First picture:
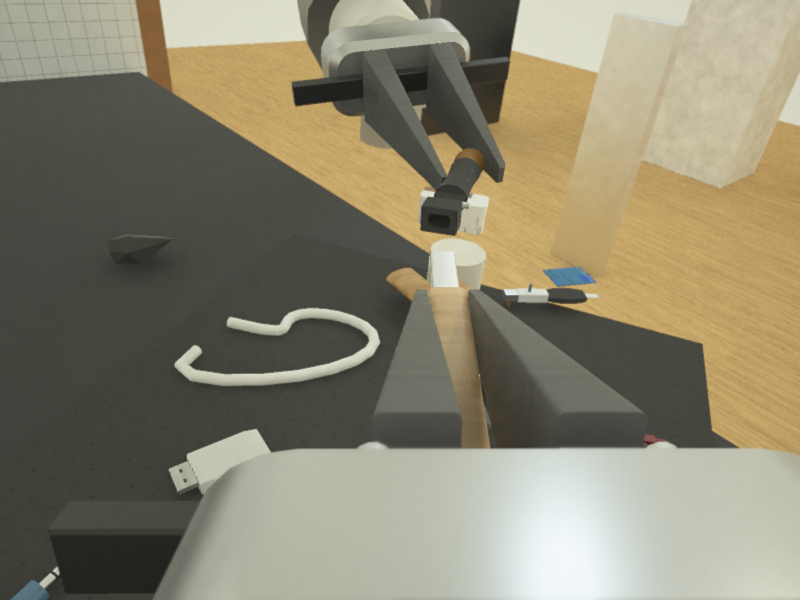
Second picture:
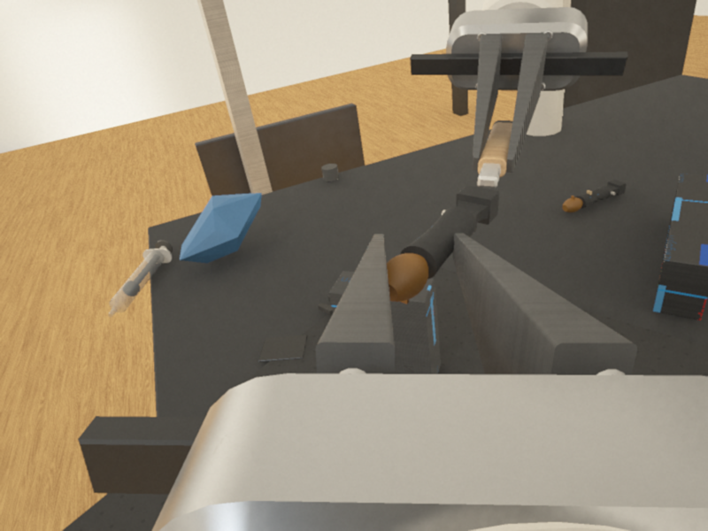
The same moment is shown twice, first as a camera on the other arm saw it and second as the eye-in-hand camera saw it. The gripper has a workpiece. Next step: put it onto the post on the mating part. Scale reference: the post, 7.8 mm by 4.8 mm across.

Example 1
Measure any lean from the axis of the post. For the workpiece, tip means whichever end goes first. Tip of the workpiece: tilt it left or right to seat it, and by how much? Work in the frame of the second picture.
Left by 15°
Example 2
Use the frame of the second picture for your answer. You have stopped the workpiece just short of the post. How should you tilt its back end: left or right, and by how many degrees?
Right, 15°
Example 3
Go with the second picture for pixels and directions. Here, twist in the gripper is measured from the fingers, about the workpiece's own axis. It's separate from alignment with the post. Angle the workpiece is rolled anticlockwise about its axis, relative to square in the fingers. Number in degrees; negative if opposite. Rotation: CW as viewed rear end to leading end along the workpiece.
4
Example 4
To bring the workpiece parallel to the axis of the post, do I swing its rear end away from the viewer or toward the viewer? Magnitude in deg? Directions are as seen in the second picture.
9 degrees toward
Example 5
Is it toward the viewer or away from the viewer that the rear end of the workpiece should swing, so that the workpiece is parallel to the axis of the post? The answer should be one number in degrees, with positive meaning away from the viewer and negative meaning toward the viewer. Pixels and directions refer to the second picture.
-9
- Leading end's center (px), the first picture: (438, 221)
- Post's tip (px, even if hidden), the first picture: (441, 255)
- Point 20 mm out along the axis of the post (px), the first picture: (438, 221)
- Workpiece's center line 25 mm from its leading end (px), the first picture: (453, 193)
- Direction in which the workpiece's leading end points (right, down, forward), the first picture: [-0.29, 0.54, -0.79]
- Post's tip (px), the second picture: (487, 182)
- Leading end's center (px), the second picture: (481, 200)
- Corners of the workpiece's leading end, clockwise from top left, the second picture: (466, 184), (499, 190), (497, 215), (465, 208)
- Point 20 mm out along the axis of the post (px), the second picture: (482, 200)
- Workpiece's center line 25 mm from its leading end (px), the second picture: (451, 229)
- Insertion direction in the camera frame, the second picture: [0.32, -0.45, 0.83]
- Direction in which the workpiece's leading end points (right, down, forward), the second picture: [0.58, -0.49, 0.66]
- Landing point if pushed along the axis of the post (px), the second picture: (487, 182)
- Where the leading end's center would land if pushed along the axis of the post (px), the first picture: (441, 255)
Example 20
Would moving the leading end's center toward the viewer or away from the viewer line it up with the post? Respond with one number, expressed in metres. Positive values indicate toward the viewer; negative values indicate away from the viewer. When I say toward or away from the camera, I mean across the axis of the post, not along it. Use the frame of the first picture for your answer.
0.0000
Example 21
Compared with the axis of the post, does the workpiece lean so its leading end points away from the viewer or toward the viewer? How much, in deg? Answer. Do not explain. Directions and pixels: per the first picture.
8 degrees toward
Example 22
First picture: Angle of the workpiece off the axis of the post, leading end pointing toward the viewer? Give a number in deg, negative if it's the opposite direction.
8
